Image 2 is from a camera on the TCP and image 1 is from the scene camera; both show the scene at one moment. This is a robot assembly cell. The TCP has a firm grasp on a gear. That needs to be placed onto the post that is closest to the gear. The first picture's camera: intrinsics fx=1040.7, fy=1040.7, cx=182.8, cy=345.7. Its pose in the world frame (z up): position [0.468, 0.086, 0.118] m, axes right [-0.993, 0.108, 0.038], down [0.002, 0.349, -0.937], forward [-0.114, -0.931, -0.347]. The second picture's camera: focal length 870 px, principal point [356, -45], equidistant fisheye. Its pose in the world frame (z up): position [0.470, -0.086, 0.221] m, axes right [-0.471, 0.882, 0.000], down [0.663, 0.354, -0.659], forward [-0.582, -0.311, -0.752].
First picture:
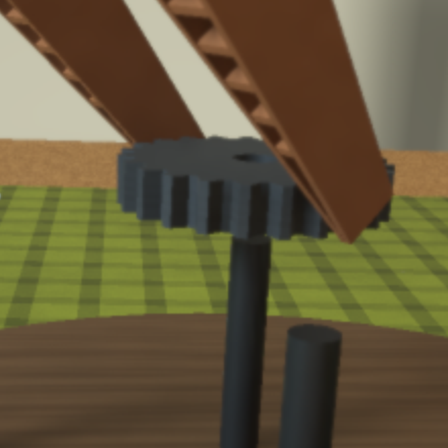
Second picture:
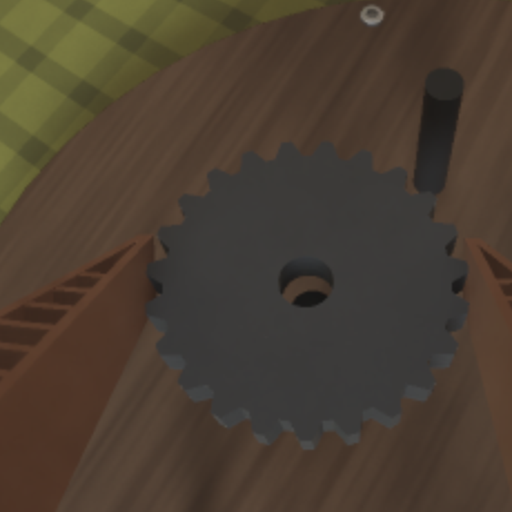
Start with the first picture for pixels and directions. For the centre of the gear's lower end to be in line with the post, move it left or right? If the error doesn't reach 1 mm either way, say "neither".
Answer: neither
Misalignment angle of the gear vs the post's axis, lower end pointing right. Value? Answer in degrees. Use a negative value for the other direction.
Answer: 0
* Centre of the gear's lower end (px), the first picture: [252, 205]
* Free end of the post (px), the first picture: [251, 238]
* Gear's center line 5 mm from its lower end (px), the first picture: [254, 181]
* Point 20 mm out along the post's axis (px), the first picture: [257, 139]
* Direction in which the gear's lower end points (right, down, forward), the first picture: [-0.04, 0.94, 0.35]
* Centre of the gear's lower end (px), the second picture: [308, 299]
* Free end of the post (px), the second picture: [312, 311]
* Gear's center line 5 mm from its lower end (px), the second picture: [307, 290]
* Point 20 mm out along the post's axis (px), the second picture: [307, 274]
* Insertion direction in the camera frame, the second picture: [0.00, 0.66, 0.75]
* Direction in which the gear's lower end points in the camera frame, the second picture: [0.00, 0.66, 0.75]
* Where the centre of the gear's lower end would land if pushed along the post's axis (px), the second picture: [310, 311]
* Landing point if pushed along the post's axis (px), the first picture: [250, 238]
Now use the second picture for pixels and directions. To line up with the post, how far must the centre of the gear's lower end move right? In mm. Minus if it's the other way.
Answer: 0
